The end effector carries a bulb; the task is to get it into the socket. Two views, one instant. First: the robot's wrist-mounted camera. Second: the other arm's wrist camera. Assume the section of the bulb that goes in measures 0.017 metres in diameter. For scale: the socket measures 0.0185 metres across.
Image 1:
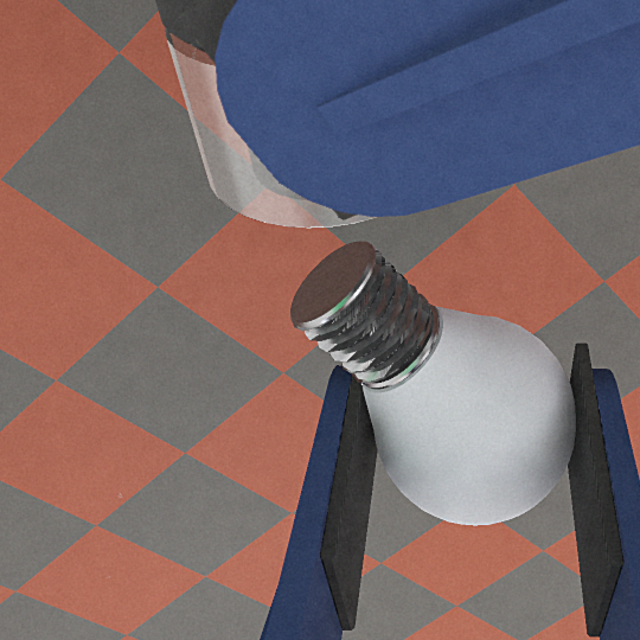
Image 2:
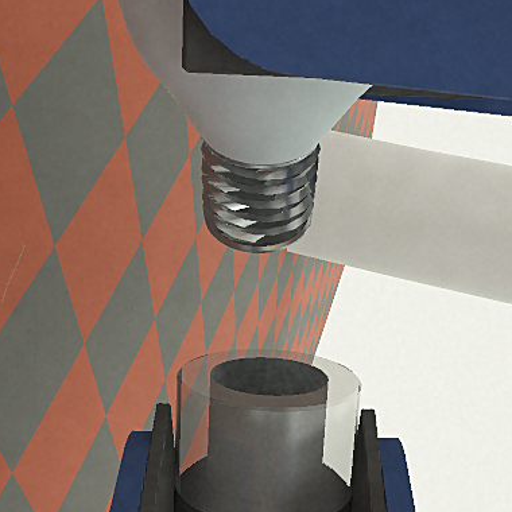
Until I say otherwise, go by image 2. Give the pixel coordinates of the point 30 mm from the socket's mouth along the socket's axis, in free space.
(279, 181)
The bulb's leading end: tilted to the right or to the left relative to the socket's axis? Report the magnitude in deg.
0.3° left
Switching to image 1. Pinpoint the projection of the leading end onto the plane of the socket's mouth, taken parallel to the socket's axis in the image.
(304, 141)
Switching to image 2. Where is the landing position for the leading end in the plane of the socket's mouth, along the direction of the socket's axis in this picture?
(250, 366)
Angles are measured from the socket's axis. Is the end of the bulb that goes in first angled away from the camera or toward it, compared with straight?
away
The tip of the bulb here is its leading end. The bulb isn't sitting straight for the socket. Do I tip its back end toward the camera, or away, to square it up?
Away
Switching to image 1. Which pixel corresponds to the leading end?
(329, 280)
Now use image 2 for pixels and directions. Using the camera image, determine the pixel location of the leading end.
(257, 218)
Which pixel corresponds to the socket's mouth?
(269, 375)
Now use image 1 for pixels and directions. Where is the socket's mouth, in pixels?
(330, 155)
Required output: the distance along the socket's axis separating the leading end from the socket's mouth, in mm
24.0
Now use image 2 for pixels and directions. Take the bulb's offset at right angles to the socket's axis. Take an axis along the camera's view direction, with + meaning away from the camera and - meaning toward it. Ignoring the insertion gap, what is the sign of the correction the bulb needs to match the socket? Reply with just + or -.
-
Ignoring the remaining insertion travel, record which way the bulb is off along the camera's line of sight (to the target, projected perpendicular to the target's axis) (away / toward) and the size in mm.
Away, 3.9 mm
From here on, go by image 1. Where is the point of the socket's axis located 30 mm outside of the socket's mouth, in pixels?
(356, 324)
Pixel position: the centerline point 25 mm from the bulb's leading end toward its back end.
(430, 374)
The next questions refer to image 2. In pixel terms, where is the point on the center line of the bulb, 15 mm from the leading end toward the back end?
(260, 137)
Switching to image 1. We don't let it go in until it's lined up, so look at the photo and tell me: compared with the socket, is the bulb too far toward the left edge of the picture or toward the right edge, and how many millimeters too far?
Toward the left edge, 2.8 mm
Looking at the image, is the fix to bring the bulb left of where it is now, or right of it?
The fix is to bring it right.
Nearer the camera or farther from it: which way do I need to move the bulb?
Nearer the camera.
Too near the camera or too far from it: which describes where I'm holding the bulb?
Too far from it.
